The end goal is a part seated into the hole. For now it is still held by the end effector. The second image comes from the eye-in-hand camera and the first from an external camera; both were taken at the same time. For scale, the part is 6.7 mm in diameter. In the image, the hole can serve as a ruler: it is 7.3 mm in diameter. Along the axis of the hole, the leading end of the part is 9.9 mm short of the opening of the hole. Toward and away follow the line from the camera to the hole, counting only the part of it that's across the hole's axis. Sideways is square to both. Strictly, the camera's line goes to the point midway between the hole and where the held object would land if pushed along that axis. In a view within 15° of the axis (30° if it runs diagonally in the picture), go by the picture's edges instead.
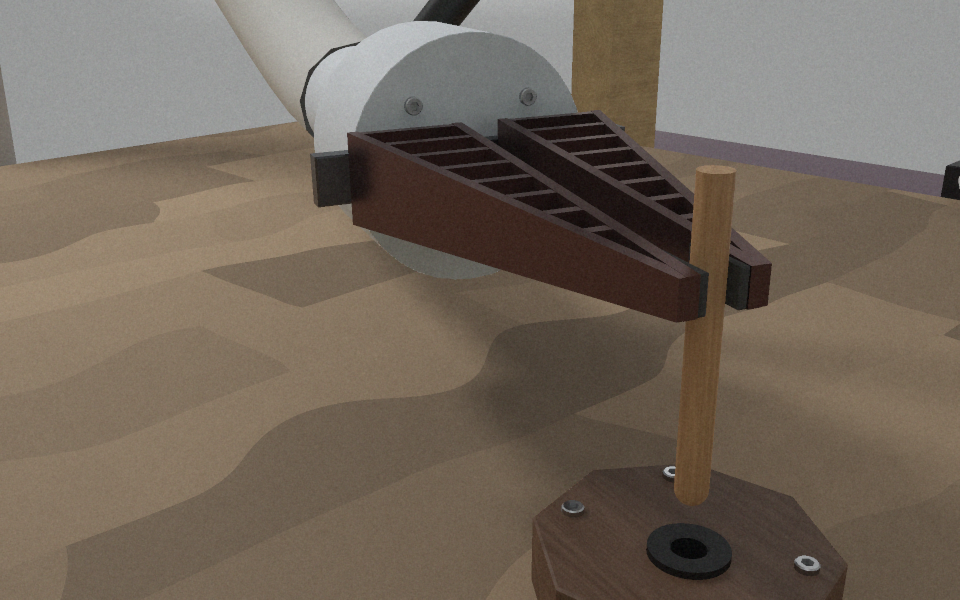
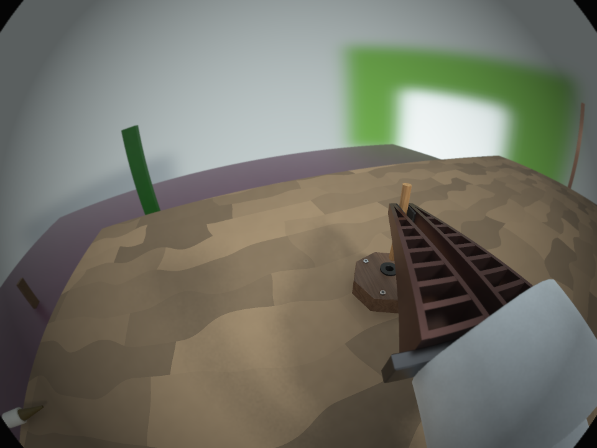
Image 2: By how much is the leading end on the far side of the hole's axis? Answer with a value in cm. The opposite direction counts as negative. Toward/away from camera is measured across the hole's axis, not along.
-0.05
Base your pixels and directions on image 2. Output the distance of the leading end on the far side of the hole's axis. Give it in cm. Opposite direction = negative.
-0.05
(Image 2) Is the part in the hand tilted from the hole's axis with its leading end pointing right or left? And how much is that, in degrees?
1° left
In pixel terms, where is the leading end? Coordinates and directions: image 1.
[690, 502]
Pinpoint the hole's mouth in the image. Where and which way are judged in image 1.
[689, 546]
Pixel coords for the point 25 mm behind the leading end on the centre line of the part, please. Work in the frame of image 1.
[699, 388]
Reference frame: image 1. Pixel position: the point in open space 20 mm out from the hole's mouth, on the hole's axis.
[697, 459]
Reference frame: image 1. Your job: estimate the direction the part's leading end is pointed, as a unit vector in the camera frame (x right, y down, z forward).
[0.02, 0.93, 0.36]
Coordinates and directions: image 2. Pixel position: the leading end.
[392, 260]
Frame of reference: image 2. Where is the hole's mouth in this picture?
[389, 268]
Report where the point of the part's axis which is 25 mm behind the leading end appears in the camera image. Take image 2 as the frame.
[397, 235]
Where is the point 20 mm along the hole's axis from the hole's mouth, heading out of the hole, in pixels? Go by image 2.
[393, 250]
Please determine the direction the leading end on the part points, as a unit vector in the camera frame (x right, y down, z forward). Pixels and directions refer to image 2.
[0.05, 0.86, 0.51]
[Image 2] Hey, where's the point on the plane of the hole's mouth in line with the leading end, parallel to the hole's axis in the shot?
[389, 268]
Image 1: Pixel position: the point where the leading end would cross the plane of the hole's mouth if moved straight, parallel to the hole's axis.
[686, 545]
